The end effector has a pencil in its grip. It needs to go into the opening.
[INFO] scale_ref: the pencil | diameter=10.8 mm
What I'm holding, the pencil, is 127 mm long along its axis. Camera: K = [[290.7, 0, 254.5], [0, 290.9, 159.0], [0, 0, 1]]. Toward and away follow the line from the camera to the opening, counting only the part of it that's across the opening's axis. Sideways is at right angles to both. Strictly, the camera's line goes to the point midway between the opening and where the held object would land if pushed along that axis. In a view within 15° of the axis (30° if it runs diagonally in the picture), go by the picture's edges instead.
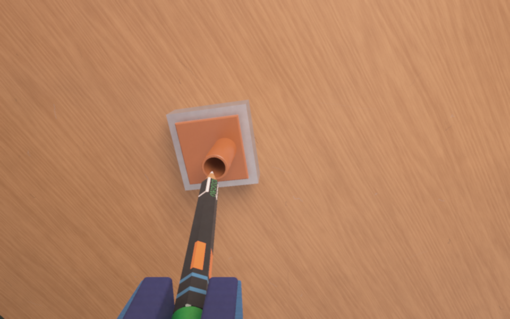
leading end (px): (212, 172)
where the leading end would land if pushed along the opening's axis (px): (215, 166)
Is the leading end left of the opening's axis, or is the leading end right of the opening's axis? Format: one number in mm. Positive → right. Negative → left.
0.0
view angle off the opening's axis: 26°
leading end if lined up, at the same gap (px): (211, 173)
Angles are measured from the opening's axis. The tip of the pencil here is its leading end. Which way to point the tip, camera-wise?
Toward the camera.
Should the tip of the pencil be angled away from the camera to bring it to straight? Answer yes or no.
no
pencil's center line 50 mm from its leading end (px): (206, 209)
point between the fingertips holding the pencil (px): (192, 304)
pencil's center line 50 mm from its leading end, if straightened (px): (190, 211)
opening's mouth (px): (214, 167)
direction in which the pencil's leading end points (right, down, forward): [-0.08, -0.34, 0.94]
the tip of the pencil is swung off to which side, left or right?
left
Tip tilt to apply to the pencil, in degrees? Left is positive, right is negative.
-8°
